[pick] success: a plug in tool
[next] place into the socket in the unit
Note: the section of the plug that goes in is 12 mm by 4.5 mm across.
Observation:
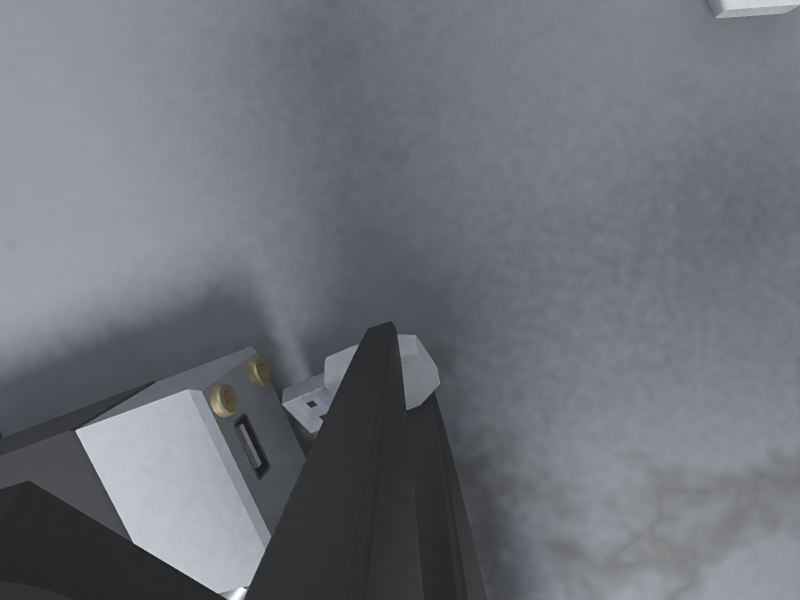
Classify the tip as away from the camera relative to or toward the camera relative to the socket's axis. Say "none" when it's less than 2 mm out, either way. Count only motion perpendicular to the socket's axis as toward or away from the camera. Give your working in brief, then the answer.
Tip at (296, 411), socket at (252, 446)
Gap along the axis ≈ 6.5 mm
Pushed straight in, it lands at (272, 419)
Its miss has a component of 26.4 px away from the camera
Scale that way ≈ 2.57 px/mm
Offset = 26.4 / 2.57 = 10.3 mm
Final answer: Away
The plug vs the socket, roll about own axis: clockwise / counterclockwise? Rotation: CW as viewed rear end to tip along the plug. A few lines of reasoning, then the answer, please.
Across its tip, its midline runs from (281, 396) to (311, 426)
Matched to the socket, that would run from (285, 388) to (308, 434)
So it's rolled about 30° counterclockwise
Final answer: Counterclockwise
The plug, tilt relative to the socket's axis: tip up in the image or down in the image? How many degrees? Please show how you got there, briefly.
Tip at (296, 411)
30 mm back along its center line: (417, 363)
If it were straight, that would be at (419, 370)
The difference has a component of 7.1 px up in the image
At about 4.78 px/mm, that's 7.1 / 4.78 = 1.5 mm
Its rear end leans asin(1.5 / 30) = 3° that way, so its tip points down in the image
Final answer: Down, 3 degrees
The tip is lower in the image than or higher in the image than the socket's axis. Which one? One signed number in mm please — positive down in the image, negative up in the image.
-4.0
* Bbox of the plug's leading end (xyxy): [280, 388, 311, 434]
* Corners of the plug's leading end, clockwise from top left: (282, 388), (311, 418), (310, 434), (280, 404)
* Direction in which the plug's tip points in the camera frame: [-0.90, 0.38, 0.22]
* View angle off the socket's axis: 57 degrees
